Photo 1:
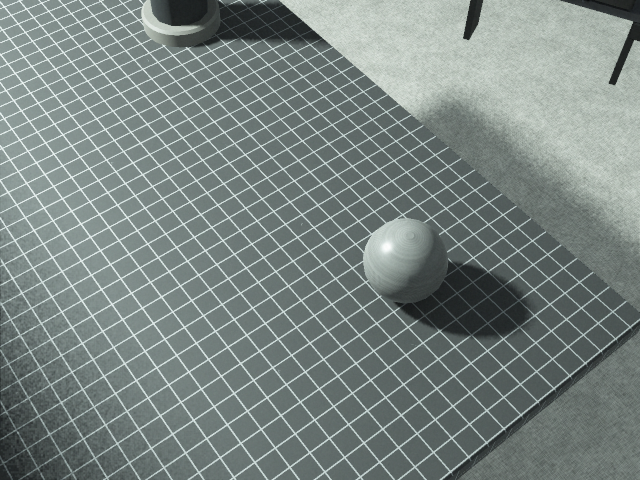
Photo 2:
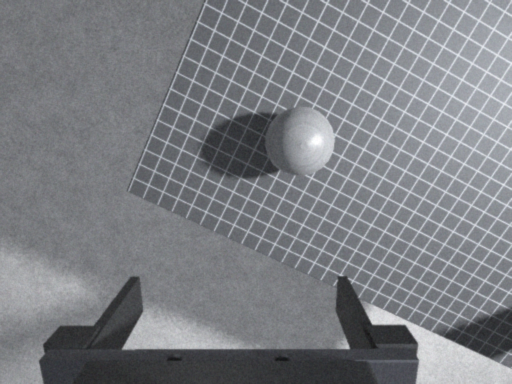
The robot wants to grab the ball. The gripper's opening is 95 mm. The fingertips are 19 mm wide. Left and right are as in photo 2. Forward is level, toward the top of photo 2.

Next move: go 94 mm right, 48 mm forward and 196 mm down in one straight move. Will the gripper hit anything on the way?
Yes.
